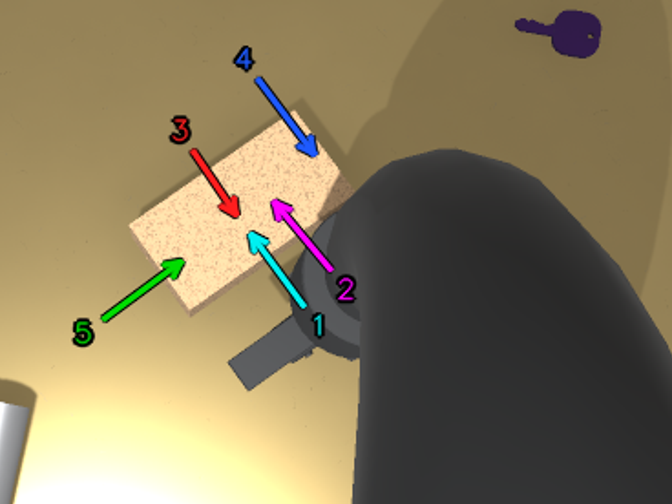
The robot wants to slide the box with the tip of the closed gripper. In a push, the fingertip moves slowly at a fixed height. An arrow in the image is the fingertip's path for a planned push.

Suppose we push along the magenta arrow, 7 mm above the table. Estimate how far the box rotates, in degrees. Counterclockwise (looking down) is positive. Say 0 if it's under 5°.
17
